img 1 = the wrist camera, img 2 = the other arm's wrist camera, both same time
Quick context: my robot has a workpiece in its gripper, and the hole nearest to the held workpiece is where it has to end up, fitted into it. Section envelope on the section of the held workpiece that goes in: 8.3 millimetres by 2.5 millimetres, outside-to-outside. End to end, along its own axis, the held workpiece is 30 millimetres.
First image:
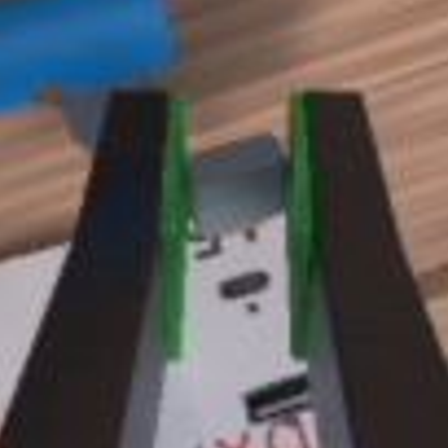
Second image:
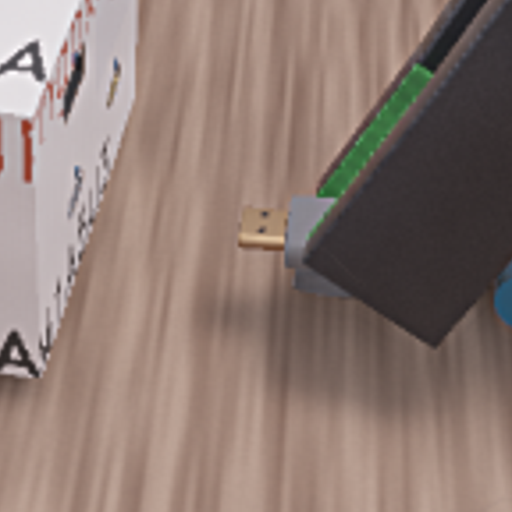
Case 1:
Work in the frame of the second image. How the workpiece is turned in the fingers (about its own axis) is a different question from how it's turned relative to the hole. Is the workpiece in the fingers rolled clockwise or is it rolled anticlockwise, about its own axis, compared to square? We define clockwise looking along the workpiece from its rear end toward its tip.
Anticlockwise
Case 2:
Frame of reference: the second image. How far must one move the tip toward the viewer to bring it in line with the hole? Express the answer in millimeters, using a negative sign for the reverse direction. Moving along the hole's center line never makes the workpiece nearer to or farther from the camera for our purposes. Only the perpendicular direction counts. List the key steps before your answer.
The second image: tip at (240, 227), hole at (75, 194)
The first image: tip at (239, 225), hole at (244, 285)
Let g be the gap along the axis, d the offset away from the second image's camera, and s the offset downward in the second image
s ≈ 1.5 mm
In the second image it looks 25.0 mm out along the axis: 0.98 g + 0.17 d = 25.0
In the first image it looks -1.0 mm across the axis (right is positive): -0.93 d + 0.37 s = -1.0
Solving: g = 25.2 mm, d = 1.7 mm
=> 1.7
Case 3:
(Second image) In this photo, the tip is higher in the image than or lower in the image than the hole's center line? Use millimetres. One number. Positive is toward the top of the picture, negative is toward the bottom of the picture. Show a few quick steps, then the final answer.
Tip at (240, 227), hole at (75, 194)
Gap along the axis ≈ 25.1 mm
Pushed straight in, it lands at (76, 204)
Its miss has a component of 9.8 px toward the bottom of the picture
Scale that way ≈ 6.61 px/mm
Offset = 9.8 / 6.61 = 1.5 mm
=> -1.5
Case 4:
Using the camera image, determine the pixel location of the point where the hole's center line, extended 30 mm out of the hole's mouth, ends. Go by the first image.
(245, 227)
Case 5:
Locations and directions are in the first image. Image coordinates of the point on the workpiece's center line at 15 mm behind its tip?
(237, 194)
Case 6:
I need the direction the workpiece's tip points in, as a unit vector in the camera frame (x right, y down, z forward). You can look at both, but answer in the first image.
[0.02, 0.47, 0.88]
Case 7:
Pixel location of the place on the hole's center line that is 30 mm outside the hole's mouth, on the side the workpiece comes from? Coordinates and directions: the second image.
(274, 221)
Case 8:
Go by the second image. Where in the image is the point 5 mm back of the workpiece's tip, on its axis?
(274, 229)
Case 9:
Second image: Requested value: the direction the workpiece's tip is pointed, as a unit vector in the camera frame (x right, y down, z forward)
[-0.99, -0.08, 0.11]
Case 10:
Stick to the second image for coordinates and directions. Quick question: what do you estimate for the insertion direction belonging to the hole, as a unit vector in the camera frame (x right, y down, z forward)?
[-0.98, -0.14, 0.12]
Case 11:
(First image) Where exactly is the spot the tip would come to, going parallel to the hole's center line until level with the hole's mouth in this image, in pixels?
(239, 273)
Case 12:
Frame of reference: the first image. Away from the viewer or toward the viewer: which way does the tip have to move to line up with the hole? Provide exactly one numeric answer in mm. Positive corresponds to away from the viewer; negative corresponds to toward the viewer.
-2.0
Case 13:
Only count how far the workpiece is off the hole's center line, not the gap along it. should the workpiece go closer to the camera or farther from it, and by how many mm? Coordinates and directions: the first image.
closer to the camera, 2.0 mm
